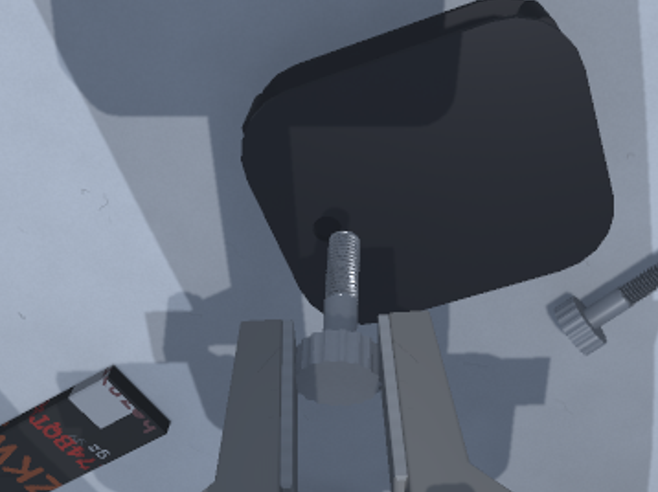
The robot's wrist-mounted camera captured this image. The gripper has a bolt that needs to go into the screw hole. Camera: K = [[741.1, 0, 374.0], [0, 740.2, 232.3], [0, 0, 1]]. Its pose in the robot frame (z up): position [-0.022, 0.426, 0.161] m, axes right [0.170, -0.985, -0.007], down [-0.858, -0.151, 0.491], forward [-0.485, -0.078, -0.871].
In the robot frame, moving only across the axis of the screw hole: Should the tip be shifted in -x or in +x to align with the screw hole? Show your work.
Move right ≈ -3.7 mm, along [0.05, -1.00, 0.00]
Move away from the camera ≈ 8.9 mm, along [-1.00, -0.05, 0.00]
x: -3.7 × 0.05 + 8.9 × -1.0 = -9.1 mm
=> -x
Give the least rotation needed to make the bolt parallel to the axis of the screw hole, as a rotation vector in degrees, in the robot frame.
[-3, 18, 0]
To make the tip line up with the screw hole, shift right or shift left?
Left
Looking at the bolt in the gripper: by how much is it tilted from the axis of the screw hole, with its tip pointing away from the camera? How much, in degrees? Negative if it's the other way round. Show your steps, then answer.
If it were straight, the bolt would be seen about 30° from end-on
It's seen about 49° from end-on
Its rear end leans 49 - 30 = 19° away from the camera, so its tip points towards the camera
=> -19
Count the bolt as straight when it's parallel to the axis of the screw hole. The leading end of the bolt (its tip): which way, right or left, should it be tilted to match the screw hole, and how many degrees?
Right, 2°
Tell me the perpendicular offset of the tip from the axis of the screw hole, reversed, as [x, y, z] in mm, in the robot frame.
[-9.1, 3.2, 0.0]
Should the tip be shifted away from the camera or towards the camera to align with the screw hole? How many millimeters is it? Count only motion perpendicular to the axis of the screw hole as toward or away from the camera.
Away, 8.9 mm
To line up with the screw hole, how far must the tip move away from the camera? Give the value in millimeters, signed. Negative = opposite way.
8.9
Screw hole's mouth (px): (327, 229)
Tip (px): (344, 240)
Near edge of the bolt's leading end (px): (345, 230)
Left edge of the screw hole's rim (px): (312, 227)
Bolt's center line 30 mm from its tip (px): (337, 378)
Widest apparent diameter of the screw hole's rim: 29 px
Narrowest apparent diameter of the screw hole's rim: 25 px
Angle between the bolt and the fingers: 7 deg
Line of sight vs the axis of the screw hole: 29 deg
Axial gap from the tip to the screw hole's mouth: 19.5 mm
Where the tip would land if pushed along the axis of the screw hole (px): (348, 194)
